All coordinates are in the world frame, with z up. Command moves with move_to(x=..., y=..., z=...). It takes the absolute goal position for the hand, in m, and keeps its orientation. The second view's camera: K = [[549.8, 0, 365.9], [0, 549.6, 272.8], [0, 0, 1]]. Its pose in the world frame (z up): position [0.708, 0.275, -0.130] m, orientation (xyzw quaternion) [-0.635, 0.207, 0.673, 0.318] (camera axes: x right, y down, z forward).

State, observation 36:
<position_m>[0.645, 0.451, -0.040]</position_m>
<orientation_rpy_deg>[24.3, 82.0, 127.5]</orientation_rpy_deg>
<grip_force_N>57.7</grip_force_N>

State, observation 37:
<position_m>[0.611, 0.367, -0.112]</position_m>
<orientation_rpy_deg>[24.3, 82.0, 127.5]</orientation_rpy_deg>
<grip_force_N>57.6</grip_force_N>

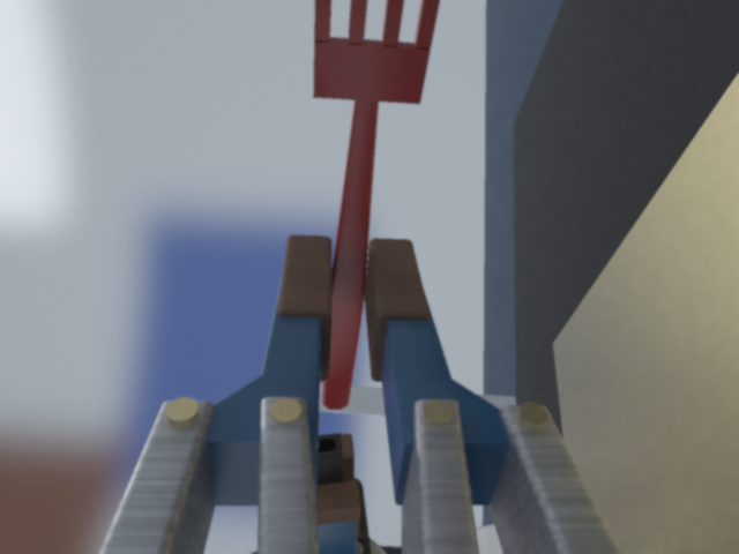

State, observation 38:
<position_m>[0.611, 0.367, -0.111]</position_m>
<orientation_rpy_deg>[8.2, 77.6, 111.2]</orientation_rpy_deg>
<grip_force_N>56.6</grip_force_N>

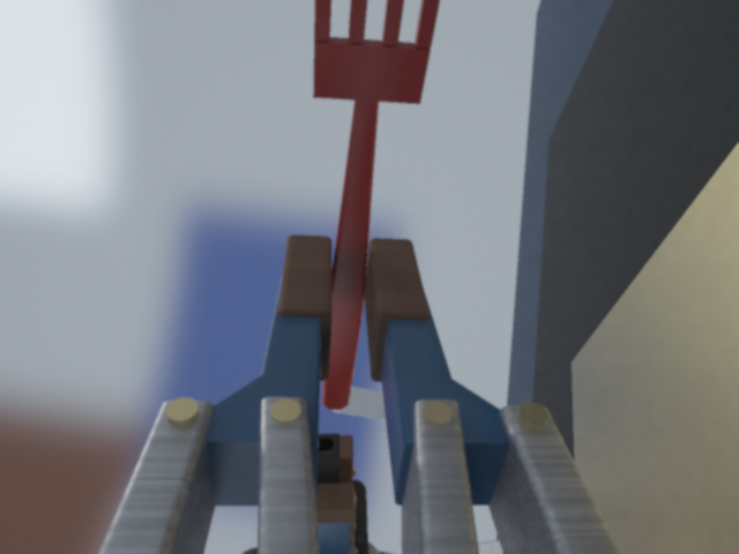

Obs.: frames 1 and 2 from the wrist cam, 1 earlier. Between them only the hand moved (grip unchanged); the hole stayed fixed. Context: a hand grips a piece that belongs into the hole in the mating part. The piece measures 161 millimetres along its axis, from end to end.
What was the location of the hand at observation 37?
[0.611, 0.367, -0.112]

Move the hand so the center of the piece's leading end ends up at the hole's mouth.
move_to(x=0.600, y=0.358, z=-0.106)

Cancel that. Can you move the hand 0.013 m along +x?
move_to(x=0.624, y=0.367, z=-0.111)
